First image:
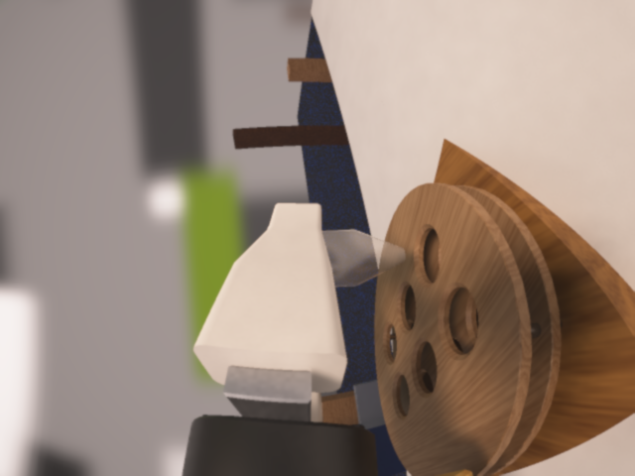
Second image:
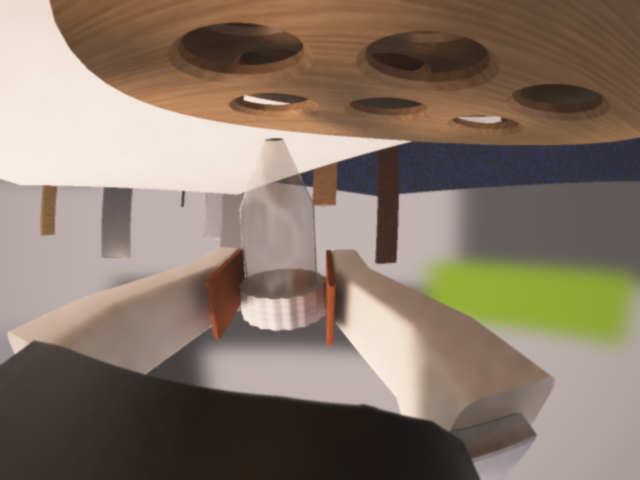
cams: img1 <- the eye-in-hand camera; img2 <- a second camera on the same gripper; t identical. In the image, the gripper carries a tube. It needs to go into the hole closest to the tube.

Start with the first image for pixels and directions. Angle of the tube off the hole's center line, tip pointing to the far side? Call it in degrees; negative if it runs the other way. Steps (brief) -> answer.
If it were straight, the tube would be seen about 69° from end-on
It's seen about 72° from end-on
Its rear end leans 72 - 69 = 3° to the far side, so its tip points to the near side
Final answer: -3
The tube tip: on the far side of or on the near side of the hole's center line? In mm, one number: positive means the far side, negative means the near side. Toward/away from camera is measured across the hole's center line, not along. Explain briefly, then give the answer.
The first image: tip at (403, 254), hole at (426, 255)
The second image: tip at (273, 139), hole at (273, 106)
Let g be the gap along the axis, d the offset away from the first image's camera, and s the offset downward in the first image
s ≈ -0.5 mm
In the first image it looks 11.2 mm out along the axis: 0.9 g + 0.43 d = 11.2
In the second image it looks 0.7 mm across the axis (right is positive): 0.79 d + 0.62 s = 0.7
Solving: g = 11.8 mm, d = 1.3 mm
Final answer: 1.3
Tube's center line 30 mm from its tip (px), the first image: (341, 258)
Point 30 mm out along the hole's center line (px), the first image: (367, 255)
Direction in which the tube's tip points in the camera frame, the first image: [1.00, -0.04, 0.00]
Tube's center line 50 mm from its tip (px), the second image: (281, 277)
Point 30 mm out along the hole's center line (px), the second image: (270, 191)
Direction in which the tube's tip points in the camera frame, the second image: [-0.04, -0.98, -0.18]
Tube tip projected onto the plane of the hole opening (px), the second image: (275, 107)
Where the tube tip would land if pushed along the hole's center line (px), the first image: (425, 254)
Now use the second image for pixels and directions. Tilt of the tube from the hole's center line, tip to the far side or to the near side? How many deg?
Far side, 1°
